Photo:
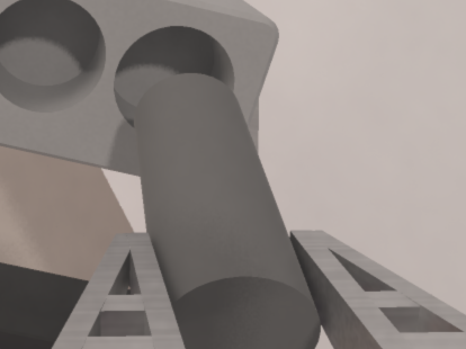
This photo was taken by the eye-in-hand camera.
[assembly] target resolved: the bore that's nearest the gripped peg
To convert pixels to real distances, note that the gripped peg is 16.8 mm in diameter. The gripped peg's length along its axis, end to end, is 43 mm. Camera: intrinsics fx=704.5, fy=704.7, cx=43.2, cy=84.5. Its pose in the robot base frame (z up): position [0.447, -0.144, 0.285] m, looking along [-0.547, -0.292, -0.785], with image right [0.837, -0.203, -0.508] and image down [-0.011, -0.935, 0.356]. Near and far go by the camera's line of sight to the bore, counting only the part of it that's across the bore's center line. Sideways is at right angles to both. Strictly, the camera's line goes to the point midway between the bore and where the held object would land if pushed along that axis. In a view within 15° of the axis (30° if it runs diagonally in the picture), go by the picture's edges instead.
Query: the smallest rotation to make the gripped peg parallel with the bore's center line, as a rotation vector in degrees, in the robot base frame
[-9, 5, 6]

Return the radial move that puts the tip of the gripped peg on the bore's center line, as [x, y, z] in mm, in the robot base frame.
[0.2, 2.1, -0.1]

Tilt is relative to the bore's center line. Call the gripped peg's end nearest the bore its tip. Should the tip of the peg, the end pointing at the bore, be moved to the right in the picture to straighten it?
No

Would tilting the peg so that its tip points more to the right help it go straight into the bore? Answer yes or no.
no

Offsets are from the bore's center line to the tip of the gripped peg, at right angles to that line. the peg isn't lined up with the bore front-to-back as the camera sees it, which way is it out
back, away from the camera

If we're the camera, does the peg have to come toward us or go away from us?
toward us

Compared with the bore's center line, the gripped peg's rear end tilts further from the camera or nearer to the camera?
Further

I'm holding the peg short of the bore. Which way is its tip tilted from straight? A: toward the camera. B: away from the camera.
A

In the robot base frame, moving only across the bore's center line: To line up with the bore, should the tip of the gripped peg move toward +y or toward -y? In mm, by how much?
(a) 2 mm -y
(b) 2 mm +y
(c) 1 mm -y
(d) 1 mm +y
b
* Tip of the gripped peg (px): (186, 119)
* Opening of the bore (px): (174, 84)
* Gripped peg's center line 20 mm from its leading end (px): (205, 198)
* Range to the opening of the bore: 12.5 cm
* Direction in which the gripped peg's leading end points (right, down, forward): [0.05, -0.49, 0.87]
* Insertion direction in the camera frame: [0.01, -0.30, 0.95]
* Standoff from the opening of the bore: 12 mm
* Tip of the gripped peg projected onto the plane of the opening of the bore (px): (174, 96)
